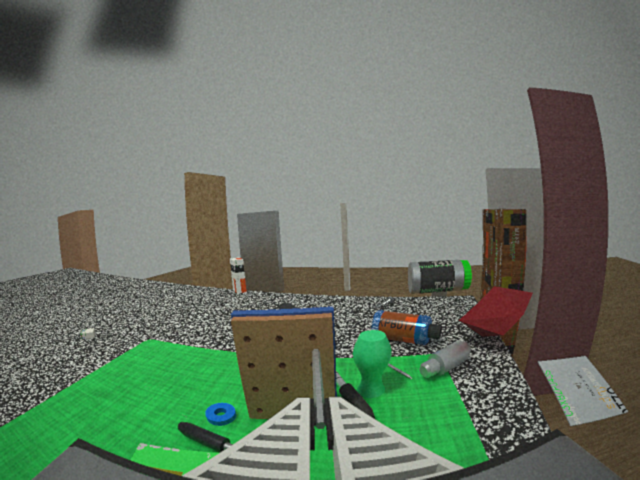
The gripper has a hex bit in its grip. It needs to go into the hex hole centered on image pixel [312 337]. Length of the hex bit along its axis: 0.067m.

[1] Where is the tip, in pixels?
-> [316, 351]

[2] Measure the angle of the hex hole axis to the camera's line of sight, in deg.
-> 25.9°

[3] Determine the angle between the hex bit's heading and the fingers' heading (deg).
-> 0.0°

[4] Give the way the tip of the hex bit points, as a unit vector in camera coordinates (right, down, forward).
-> [0.00, 0.00, 1.00]

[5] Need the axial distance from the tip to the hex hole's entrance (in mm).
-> 3 mm

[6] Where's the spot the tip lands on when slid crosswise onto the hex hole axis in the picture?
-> [312, 340]

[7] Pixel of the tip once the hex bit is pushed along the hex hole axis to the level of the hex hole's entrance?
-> [315, 348]

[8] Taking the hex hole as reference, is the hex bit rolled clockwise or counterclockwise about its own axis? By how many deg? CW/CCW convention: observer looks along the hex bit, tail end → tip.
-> Hard to tell from this view: probably between 27.0° clockwise and 9.0° counterclockwise. I'd look again from closer, or from another side.

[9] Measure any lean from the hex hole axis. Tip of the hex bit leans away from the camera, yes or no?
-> Yes

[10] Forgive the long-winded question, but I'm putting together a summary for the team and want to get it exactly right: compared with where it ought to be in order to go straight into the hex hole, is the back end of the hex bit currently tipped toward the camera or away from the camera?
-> Toward

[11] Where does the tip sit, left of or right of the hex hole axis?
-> Right

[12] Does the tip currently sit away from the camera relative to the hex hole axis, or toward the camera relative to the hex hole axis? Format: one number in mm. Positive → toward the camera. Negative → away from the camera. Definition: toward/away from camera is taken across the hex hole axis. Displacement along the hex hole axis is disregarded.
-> -8

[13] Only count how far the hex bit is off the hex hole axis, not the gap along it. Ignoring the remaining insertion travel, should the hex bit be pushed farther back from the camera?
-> No.
